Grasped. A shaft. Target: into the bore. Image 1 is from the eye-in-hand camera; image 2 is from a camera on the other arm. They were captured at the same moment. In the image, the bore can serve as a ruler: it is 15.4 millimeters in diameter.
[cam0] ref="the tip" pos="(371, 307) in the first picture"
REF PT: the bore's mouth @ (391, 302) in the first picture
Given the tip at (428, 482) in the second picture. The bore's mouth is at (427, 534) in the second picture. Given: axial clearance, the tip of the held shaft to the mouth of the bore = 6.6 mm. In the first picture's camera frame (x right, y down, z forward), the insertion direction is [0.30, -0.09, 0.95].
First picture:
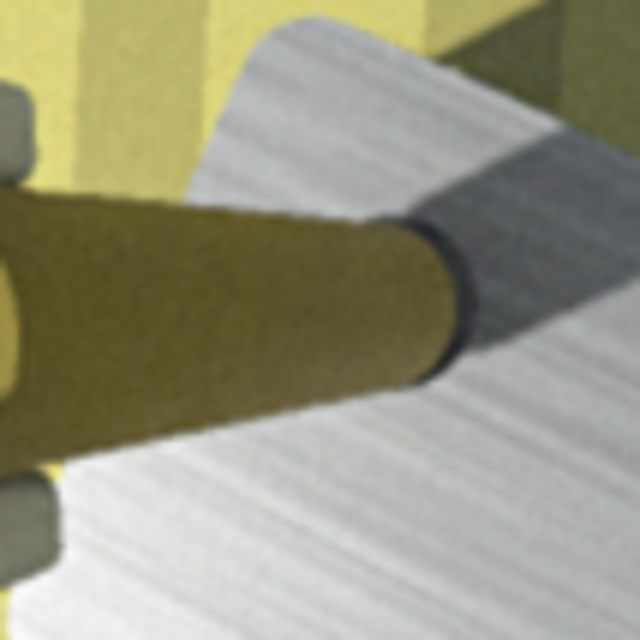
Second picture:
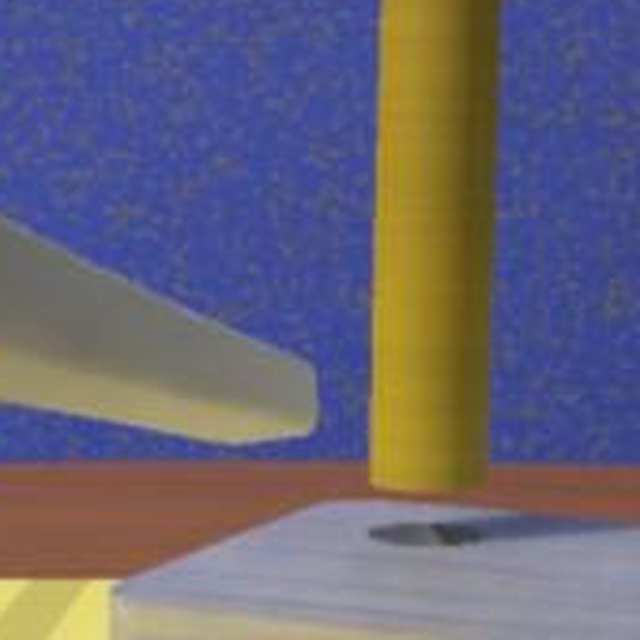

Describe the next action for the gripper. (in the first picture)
It's lined up and straight, so guide it straight in.
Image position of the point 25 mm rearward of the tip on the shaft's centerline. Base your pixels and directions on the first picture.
(286, 312)
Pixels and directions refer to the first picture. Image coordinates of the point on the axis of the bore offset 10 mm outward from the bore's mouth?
(362, 304)
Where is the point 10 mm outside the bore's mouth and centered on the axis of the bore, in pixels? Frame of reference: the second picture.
(429, 455)
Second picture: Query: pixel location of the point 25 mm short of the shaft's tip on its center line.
(433, 280)
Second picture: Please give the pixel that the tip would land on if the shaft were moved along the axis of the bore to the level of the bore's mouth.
(427, 534)
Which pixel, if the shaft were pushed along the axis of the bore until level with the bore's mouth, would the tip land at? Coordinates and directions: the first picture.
(390, 306)
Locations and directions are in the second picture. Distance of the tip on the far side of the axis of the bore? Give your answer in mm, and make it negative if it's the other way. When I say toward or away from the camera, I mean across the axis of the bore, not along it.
-0.3
